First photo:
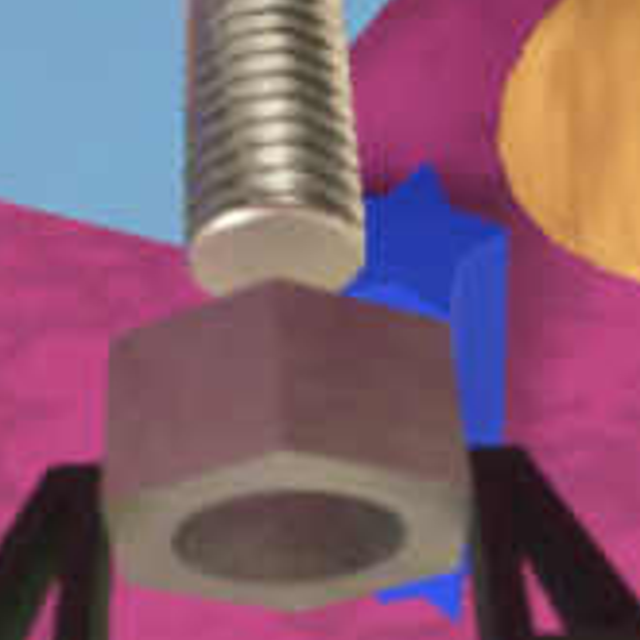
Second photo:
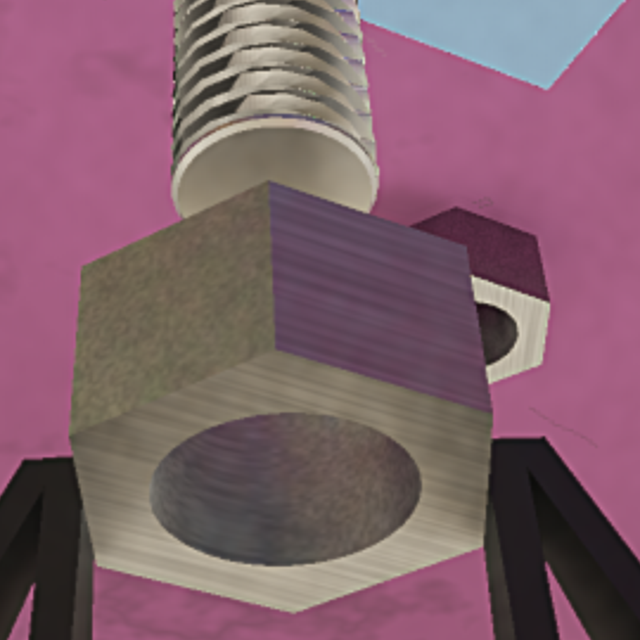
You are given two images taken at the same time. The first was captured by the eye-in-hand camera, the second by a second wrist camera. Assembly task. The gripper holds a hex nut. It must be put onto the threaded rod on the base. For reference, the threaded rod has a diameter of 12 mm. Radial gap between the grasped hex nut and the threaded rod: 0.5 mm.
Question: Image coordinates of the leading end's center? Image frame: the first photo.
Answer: [282, 373]
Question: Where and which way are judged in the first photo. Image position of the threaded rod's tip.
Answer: [275, 263]
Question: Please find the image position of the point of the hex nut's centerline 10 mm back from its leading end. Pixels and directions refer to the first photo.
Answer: [289, 536]
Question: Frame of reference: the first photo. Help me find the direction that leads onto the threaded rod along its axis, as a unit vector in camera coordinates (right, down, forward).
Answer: [-0.03, -0.75, 0.66]
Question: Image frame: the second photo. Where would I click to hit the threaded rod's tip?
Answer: [274, 195]
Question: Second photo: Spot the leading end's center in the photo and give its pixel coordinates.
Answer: [278, 321]
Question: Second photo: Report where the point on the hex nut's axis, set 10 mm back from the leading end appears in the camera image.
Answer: [285, 490]
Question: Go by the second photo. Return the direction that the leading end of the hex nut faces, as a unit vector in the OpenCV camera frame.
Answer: [-0.03, -0.65, 0.76]
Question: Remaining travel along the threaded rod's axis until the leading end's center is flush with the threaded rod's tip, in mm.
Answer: 8 mm
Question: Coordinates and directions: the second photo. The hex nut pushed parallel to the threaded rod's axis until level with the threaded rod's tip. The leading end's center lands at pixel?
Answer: [273, 204]
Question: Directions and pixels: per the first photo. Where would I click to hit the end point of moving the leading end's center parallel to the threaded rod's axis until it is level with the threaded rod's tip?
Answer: [276, 256]
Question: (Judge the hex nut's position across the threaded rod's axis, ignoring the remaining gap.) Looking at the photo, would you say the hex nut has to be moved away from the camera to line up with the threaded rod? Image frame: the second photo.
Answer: No
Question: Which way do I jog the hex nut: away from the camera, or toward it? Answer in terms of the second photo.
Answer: toward
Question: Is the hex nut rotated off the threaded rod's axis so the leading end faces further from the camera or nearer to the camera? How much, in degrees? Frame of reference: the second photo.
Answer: 0°
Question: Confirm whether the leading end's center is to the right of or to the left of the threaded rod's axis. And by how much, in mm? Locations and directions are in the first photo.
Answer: 0 mm
